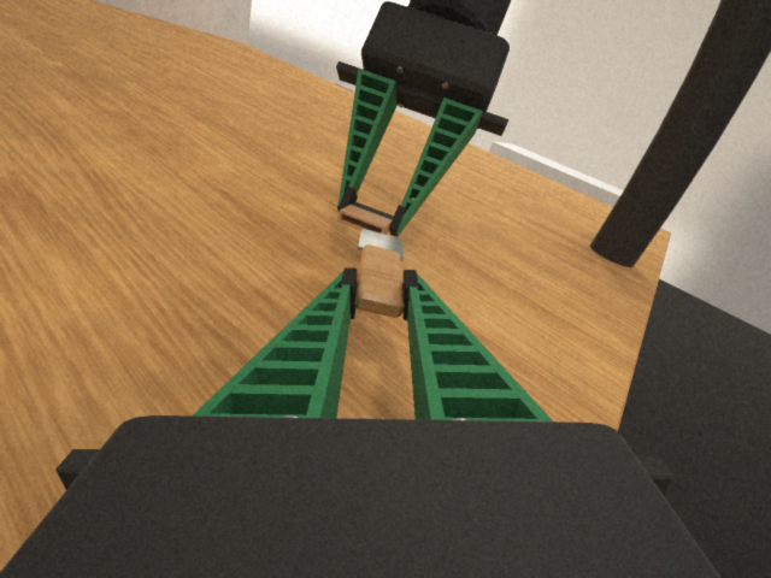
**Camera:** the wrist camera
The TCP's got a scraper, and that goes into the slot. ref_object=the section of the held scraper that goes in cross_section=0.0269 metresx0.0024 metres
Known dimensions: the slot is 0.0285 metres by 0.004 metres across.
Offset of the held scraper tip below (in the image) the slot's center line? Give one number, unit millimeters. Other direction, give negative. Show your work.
Tip at (381, 234), slot at (360, 224)
Gap along the axis ≈ 3.9 mm
Pushed straight in, it lands at (382, 233)
Its miss has a component of 7.7 px down in the image
Scale that way ≈ 1.49 px/mm
Offset = 7.7 / 1.49 = 5.2 mm
=> 5.2
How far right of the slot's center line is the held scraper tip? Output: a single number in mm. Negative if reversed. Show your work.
Tip at (381, 234), slot at (360, 224)
Gap along the axis ≈ 3.9 mm
Pushed straight in, it lands at (382, 233)
Its miss has a component of 21.9 px right
Scale that way ≈ 1.45 px/mm
Offset = 21.9 / 1.45 = 15.1 mm
=> 15.1
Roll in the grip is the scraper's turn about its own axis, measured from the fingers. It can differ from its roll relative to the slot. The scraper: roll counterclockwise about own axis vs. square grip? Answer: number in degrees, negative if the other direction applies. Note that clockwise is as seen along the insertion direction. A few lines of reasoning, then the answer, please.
Across its tip, its midline runs from (362, 229) to (399, 239)
Square in the fingers, that would run from (362, 233) to (400, 235)
So it's rolled about 13° clockwise
=> -13
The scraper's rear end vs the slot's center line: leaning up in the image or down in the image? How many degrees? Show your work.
Tip at (381, 234)
50 mm back along its center line: (380, 264)
If it were straight, that would be at (357, 256)
The difference has a component of 7.6 px down in the image
At about 1.79 px/mm, that's 7.6 / 1.79 = 4.2 mm
Its rear end leans asin(4.2 / 50) = 5° that way, so its tip points up in the image
=> Down, 5°
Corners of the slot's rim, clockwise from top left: (341, 213), (381, 229), (379, 234), (340, 219)
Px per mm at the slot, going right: 1.4
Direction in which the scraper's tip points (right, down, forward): [-0.02, -0.45, 0.89]
